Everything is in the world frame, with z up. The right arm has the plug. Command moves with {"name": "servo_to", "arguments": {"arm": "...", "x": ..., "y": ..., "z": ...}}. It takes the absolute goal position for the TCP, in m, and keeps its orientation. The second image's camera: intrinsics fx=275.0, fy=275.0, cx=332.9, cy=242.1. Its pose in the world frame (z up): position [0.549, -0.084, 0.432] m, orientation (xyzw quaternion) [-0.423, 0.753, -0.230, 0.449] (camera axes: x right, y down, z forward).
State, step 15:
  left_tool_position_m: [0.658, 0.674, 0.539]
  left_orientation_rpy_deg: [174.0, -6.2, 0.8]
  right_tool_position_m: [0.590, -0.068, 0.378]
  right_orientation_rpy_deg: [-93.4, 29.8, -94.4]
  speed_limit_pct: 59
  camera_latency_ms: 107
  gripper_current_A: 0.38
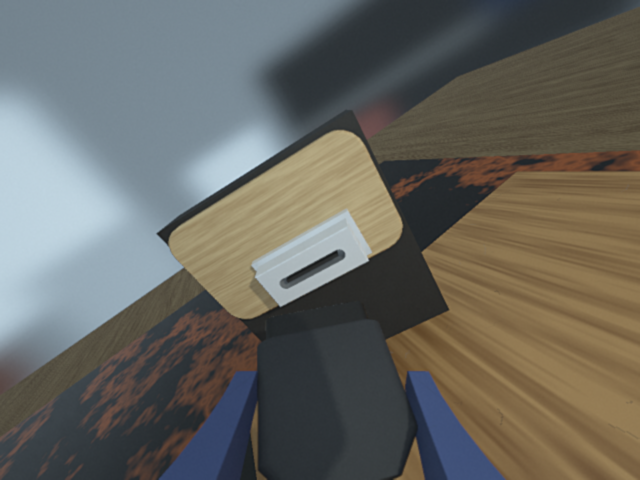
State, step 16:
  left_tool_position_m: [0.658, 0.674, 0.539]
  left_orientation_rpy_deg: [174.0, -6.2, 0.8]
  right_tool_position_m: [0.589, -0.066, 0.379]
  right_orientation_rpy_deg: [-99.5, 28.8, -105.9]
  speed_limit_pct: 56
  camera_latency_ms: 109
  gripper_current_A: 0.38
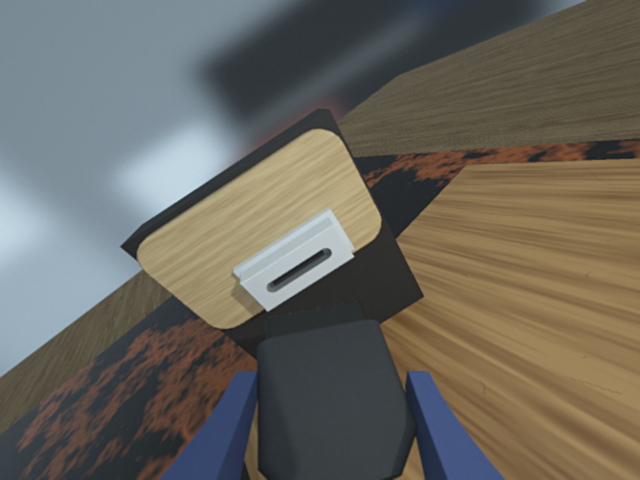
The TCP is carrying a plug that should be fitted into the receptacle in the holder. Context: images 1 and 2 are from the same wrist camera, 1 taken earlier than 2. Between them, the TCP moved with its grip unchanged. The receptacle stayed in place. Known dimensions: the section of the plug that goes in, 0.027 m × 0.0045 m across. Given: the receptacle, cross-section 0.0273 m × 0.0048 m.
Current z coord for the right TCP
0.379
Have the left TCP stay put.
{"name": "servo_to", "arguments": {"arm": "left", "x": 0.658, "y": 0.674, "z": 0.539}}
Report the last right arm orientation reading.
[-99.5, 28.8, -105.9]
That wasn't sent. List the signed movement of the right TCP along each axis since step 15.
[-0.001, 0.002, 0.001]
